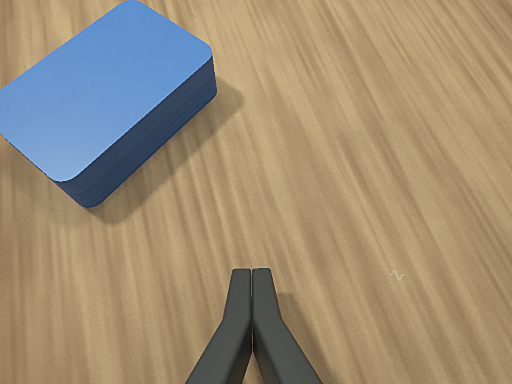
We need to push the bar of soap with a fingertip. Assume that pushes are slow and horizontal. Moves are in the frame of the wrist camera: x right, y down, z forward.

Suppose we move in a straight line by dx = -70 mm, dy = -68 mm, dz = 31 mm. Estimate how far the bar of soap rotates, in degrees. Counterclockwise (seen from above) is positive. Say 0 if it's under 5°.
-29

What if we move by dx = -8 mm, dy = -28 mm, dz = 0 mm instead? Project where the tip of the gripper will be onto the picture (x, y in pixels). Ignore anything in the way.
(228, 206)

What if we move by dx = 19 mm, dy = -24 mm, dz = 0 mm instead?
(305, 217)

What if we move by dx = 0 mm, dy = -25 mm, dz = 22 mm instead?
(252, 210)
